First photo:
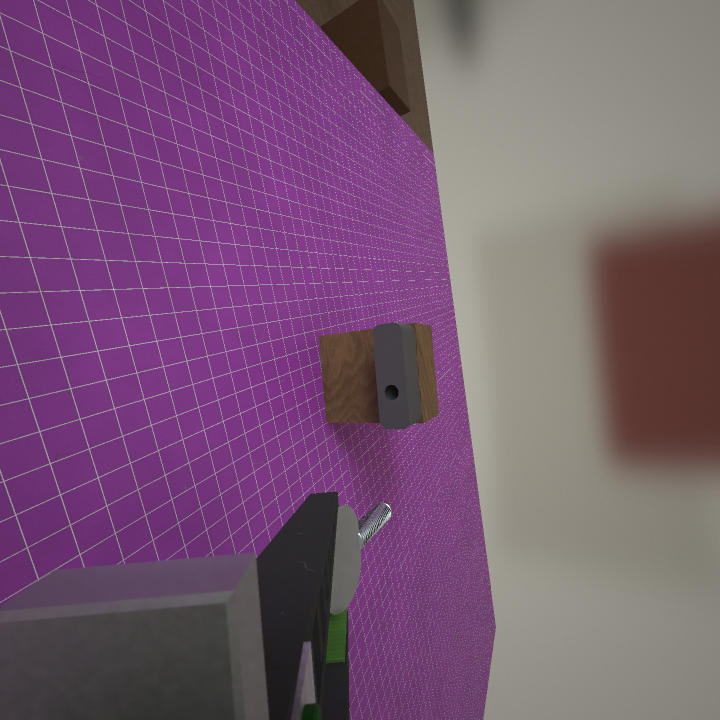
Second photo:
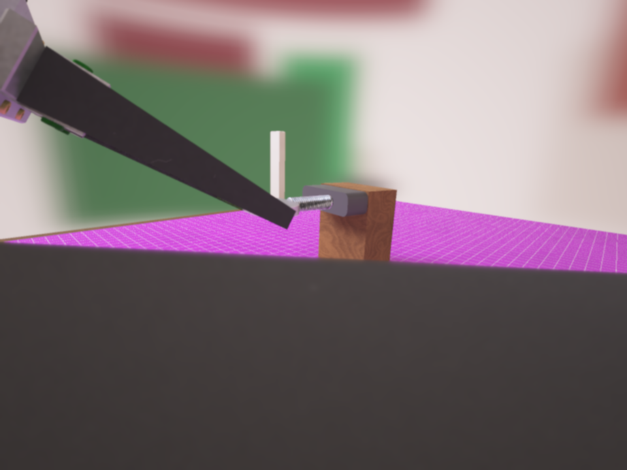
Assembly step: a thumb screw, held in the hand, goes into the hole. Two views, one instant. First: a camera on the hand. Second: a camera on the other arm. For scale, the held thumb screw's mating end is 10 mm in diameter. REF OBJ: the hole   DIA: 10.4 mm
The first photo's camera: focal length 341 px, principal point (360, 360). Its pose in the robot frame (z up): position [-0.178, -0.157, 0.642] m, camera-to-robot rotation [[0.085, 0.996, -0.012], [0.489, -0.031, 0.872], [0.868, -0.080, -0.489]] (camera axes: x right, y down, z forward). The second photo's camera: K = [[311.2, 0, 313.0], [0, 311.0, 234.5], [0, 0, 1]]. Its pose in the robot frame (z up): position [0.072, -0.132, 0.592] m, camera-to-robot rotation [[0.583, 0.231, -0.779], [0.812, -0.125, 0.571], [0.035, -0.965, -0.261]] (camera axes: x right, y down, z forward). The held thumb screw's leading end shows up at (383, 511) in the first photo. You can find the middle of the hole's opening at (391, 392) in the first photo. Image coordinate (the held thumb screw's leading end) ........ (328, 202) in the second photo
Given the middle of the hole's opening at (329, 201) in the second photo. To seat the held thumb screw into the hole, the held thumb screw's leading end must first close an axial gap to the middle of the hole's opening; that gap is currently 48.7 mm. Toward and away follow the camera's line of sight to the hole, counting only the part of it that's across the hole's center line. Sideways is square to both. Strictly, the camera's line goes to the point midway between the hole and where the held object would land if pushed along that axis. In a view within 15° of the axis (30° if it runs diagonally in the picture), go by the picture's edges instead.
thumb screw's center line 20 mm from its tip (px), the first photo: (366, 528)
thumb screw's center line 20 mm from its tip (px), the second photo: (305, 203)
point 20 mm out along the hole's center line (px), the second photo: (312, 203)
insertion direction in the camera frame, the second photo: [0.81, -0.12, 0.57]
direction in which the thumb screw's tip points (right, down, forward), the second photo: [0.81, -0.12, 0.57]
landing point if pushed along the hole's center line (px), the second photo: (376, 198)
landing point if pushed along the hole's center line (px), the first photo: (415, 480)
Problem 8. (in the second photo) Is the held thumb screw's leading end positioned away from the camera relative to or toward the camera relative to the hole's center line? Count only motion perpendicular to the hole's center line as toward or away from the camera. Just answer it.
toward
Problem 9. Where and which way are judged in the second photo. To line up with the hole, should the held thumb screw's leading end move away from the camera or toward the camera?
away
